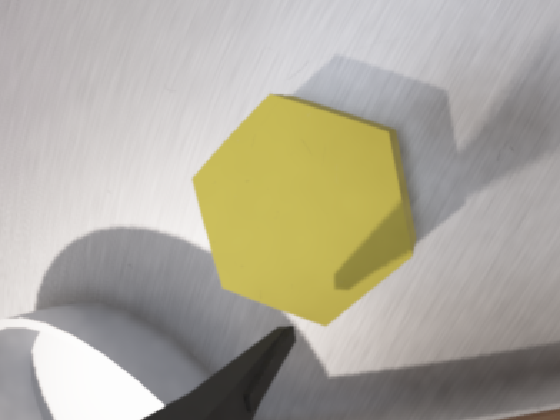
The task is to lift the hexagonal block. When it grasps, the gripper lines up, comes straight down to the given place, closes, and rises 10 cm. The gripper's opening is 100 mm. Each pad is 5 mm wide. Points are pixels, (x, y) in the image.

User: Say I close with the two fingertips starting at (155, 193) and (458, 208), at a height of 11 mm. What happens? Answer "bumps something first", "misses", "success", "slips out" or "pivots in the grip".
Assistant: success
